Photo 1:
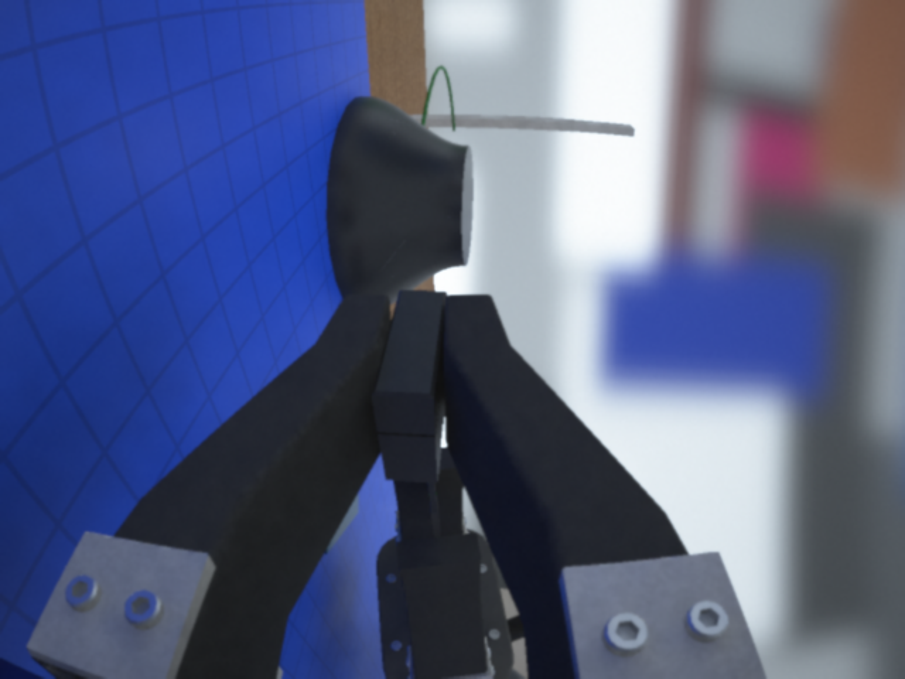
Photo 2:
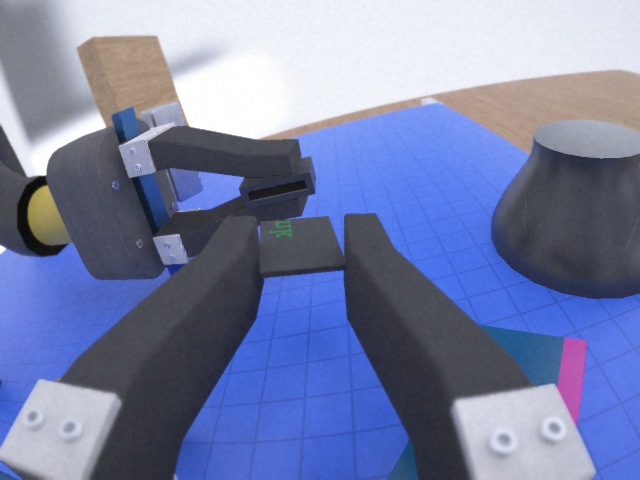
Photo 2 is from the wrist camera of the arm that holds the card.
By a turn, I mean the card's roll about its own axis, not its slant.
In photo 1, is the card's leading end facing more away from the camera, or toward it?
toward
